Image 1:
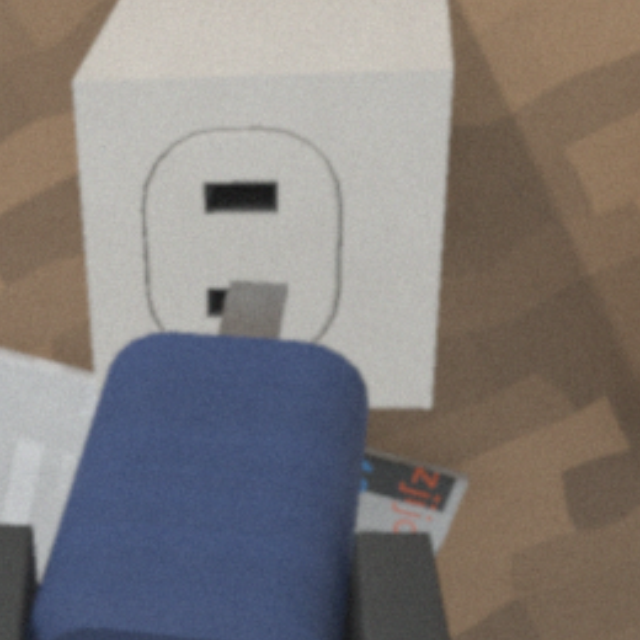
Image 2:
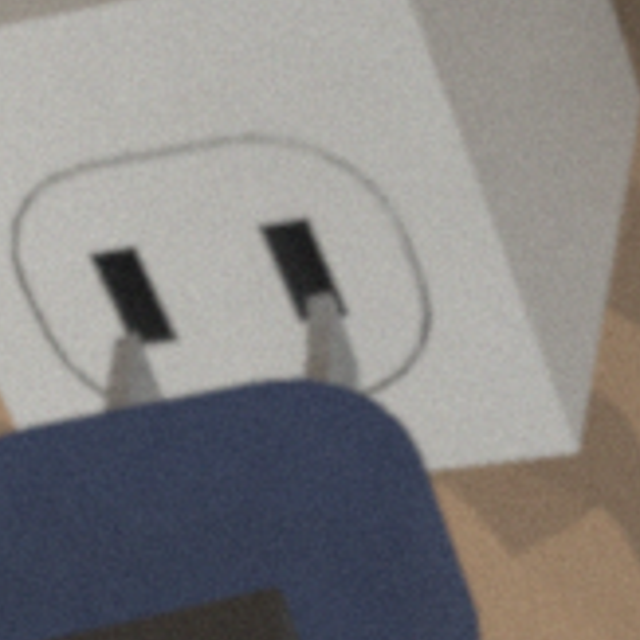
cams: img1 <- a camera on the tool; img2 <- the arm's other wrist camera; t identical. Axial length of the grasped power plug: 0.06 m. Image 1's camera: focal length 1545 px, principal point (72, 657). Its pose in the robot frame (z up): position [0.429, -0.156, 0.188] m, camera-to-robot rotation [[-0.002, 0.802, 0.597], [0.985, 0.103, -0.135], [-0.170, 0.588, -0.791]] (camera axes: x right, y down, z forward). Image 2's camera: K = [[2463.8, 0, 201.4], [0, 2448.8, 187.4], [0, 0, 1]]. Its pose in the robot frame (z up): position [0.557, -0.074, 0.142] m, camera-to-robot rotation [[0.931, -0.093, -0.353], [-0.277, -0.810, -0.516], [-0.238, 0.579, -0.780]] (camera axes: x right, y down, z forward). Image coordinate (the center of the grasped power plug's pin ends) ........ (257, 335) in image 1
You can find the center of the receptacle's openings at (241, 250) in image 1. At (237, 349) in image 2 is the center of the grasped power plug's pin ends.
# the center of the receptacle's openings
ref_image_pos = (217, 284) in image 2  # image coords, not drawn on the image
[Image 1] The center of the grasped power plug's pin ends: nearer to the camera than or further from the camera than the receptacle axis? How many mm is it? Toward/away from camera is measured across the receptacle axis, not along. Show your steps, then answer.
Image 1: tip at (257, 335), receptacle at (241, 250)
Image 2: tip at (237, 349), receptacle at (217, 284)
Let g be the gap along the axis, d the offset away from image 1's camera, and s the offset to the right in image 1
s ≈ 3.7 mm
In image 1 it looks 8.5 mm out along the axis: 0.37 g + 0.93 d - 0.02 s = 8.5
In image 2 it looks 3.4 mm out along the axis: 0.65 g - 0.33 d - 0.68 s = 3.4
Solving: g = 11.5 mm, d = 4.7 mm
Answer: Further, 4.7 mm
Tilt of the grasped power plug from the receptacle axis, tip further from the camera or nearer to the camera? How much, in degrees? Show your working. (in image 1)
If it were straight, the grasped power plug would be seen about 25° from end-on
It's seen about 35° from end-on
Its tail end leans 35 - 25 = 10° further from the camera, so its tip points nearer to the camera
Answer: Nearer, 10°
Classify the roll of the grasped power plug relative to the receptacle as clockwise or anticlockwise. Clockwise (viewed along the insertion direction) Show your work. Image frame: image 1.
Across its tip, its midline runs from (229, 333) to (285, 337)
Matched to the receptacle, that would run from (229, 334) to (285, 335)
So it's rolled about 3° clockwise
Answer: Clockwise
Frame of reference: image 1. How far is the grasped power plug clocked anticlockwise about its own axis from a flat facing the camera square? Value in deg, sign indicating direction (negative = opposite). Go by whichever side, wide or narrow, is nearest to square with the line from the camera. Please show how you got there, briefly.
Across its tip, its midline runs from (229, 333) to (285, 337)
Square to the camera, that would run from (230, 329) to (285, 340)
So it's rolled about 8° anticlockwise
Answer: 8
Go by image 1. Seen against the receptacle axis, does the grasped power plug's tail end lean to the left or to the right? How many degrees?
Left, 1°
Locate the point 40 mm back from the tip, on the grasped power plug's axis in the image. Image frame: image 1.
(206, 575)
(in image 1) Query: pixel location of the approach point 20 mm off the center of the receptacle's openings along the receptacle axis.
(225, 322)
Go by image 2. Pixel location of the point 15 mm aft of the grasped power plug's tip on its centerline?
(222, 513)
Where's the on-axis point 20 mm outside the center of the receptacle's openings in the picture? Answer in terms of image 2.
(142, 481)
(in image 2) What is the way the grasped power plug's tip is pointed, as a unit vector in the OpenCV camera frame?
[0.07, -0.58, 0.81]
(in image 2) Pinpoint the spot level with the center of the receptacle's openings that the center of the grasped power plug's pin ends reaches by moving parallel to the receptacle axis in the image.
(276, 241)
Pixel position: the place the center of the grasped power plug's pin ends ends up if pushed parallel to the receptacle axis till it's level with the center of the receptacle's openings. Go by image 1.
(264, 294)
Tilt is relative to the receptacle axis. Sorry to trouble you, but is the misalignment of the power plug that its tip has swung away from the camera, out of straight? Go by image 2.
Yes
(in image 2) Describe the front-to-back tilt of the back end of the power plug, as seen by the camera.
Leaning toward the camera
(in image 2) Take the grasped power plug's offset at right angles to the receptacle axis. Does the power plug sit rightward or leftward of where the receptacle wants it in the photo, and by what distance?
Rightward, 2.7 mm
